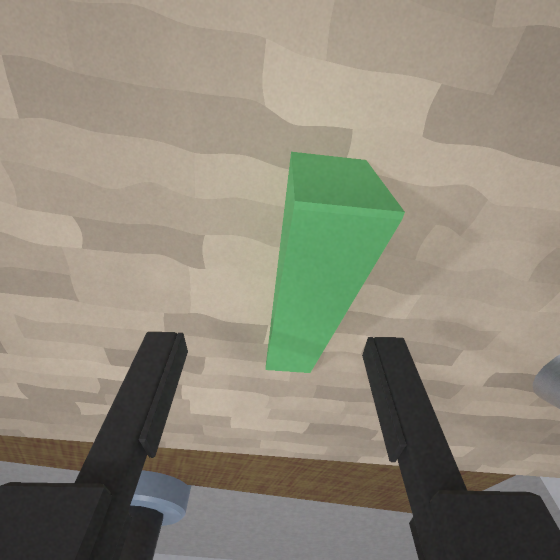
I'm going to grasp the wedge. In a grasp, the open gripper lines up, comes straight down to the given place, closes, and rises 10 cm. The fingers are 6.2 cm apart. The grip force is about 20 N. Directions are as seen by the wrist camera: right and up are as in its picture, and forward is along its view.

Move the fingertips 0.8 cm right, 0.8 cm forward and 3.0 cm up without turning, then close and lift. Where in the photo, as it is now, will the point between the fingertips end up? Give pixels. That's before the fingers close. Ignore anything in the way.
(296, 257)

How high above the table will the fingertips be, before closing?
1.3 cm

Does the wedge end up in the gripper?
Yes.
